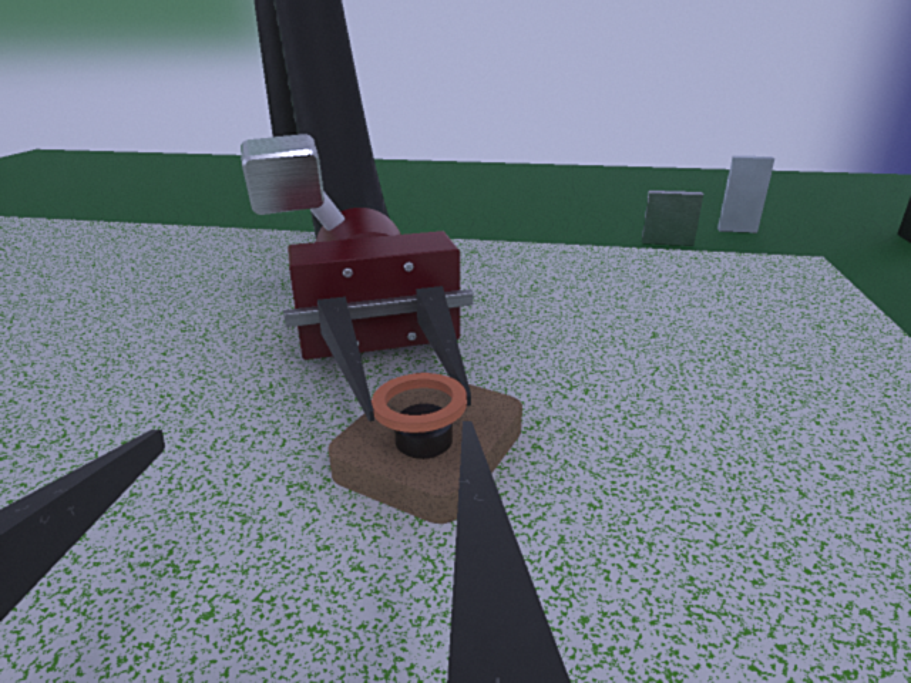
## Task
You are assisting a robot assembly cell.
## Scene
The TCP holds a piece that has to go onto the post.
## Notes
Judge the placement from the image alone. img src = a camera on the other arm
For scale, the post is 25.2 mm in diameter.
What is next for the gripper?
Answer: It's lined up and straight, so slide it straight on.
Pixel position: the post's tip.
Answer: (423, 417)
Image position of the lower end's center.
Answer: (419, 405)
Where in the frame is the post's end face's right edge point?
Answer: (447, 415)
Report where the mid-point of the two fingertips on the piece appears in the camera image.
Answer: (421, 408)
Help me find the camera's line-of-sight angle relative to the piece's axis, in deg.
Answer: 57.6 deg
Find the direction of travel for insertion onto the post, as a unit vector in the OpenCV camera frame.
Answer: [0.01, 0.88, 0.47]
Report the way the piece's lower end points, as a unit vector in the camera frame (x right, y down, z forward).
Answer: [0.04, 0.89, 0.45]
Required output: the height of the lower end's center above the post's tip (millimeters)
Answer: 7 mm
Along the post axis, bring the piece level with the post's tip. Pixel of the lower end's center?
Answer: (420, 418)
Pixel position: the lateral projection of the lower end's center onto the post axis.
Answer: (422, 404)
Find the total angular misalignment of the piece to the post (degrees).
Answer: 2.5 deg
